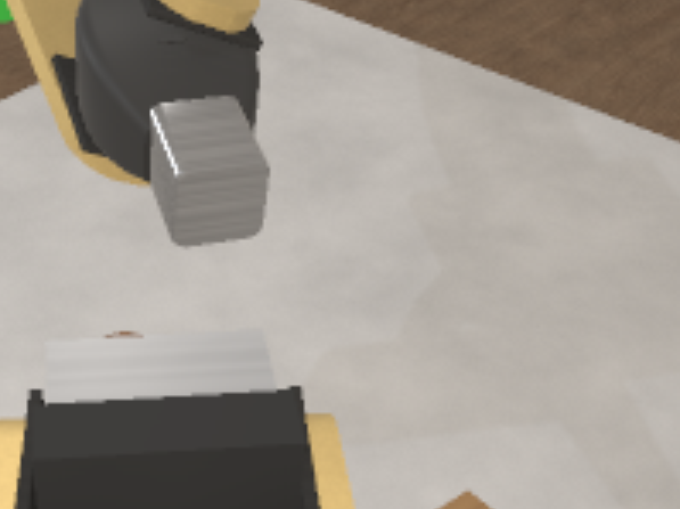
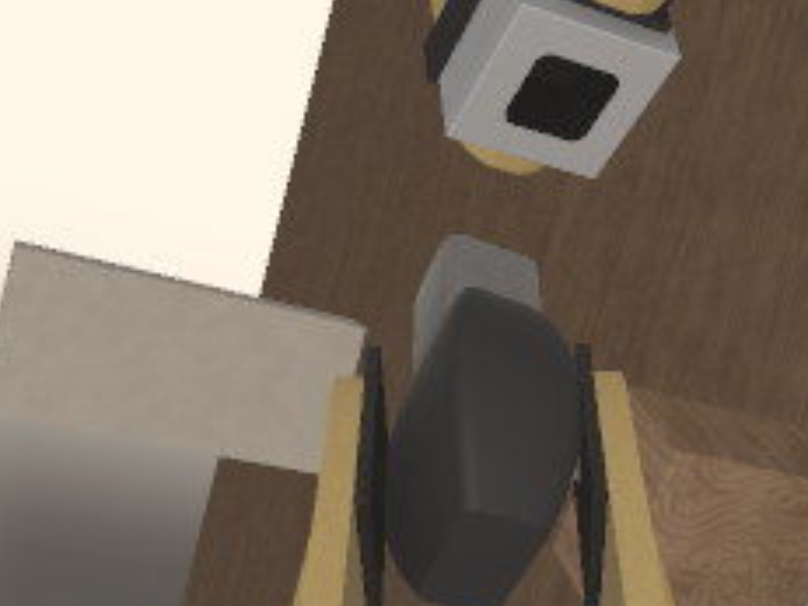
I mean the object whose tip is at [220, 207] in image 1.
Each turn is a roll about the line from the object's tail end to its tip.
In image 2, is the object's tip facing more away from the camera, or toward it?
Away
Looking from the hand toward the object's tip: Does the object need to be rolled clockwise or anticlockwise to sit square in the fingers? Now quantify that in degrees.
24.0° anticlockwise
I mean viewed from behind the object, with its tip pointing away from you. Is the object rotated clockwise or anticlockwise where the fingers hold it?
Clockwise
